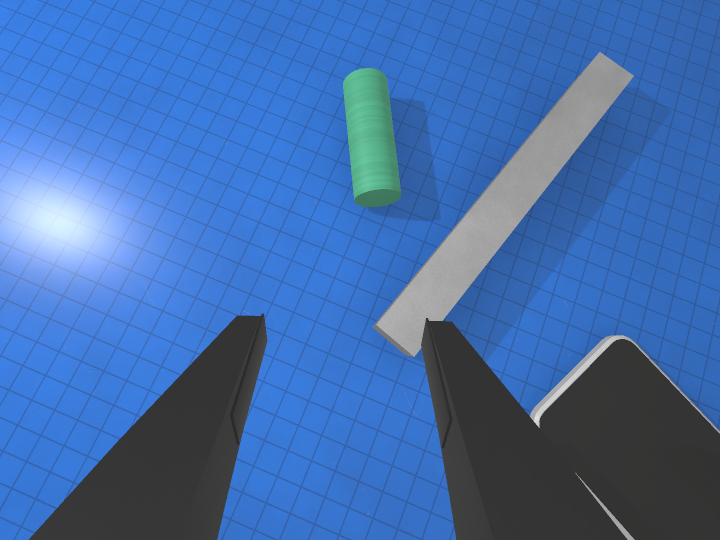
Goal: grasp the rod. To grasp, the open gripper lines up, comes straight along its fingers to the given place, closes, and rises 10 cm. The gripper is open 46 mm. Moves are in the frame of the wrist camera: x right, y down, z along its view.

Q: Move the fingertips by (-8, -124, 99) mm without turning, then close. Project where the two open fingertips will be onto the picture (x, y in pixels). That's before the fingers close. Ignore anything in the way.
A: (296, 76) and (379, 80)

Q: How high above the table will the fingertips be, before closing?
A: 24 mm

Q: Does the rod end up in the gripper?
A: No

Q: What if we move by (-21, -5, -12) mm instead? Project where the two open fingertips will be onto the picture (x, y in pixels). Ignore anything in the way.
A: (174, 317) and (352, 322)

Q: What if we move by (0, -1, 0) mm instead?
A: (265, 325) and (423, 329)
